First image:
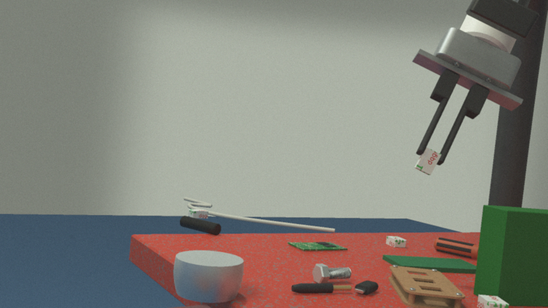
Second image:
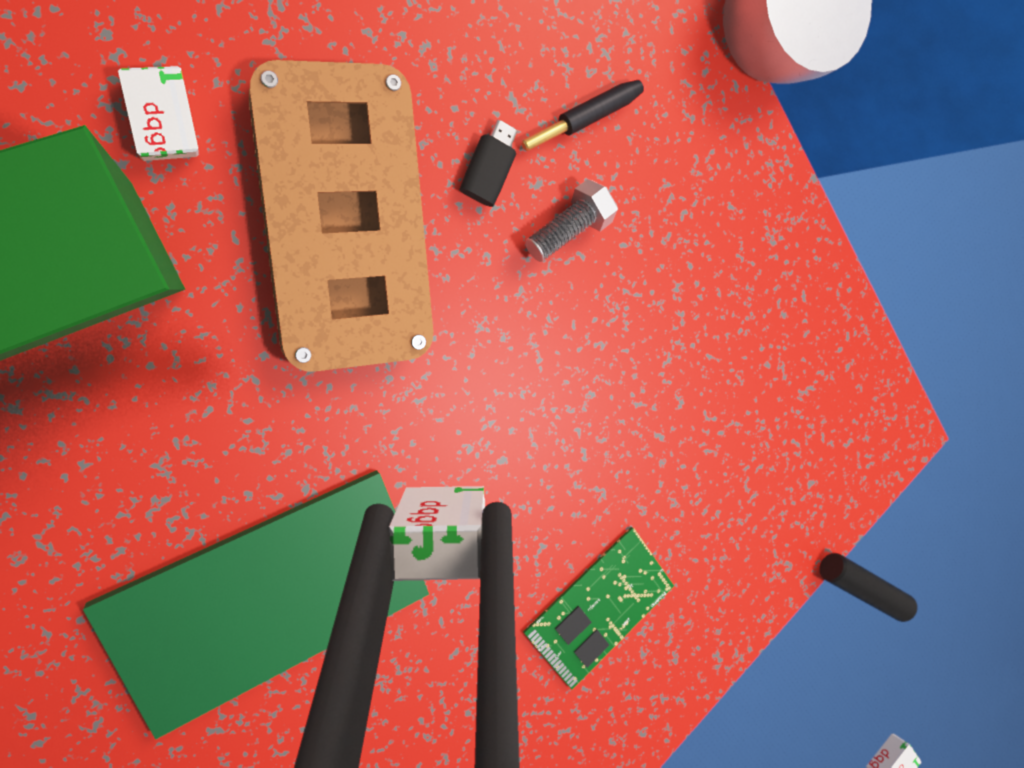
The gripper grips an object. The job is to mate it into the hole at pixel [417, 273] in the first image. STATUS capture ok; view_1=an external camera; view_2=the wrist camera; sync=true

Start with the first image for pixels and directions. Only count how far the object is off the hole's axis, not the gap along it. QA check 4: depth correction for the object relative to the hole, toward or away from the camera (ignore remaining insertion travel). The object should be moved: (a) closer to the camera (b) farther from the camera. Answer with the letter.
a

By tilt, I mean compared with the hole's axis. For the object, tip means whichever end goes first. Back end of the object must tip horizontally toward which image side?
Left

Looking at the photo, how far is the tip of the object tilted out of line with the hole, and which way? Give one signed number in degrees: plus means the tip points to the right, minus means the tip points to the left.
-21°

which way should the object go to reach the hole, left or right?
right

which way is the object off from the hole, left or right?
left

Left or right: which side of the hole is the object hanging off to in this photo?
left
